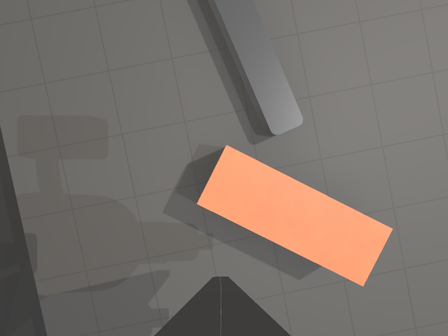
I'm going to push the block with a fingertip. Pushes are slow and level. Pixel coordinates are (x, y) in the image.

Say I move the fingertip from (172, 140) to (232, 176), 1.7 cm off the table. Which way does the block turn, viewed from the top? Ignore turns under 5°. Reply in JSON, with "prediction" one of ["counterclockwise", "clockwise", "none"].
{"prediction": "none"}
